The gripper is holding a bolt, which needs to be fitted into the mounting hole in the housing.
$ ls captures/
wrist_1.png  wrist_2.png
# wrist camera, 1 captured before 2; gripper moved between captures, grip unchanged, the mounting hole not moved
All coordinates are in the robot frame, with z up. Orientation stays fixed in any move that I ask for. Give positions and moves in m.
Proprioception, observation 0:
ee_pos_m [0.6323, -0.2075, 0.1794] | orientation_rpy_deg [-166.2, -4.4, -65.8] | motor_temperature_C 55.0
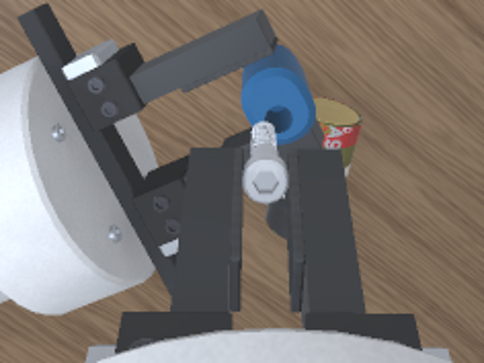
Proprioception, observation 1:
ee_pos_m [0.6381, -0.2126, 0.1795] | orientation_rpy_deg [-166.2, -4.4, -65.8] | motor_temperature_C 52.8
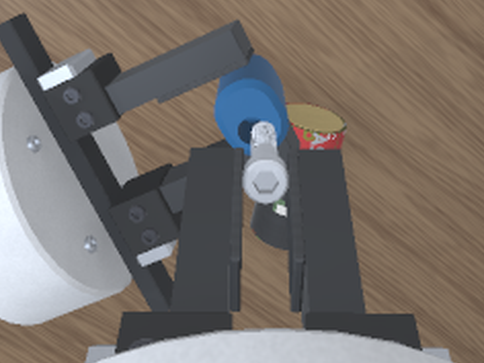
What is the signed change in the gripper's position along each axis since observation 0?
[0.0058, -0.0051, 0.0001]
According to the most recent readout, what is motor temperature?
52.8 C
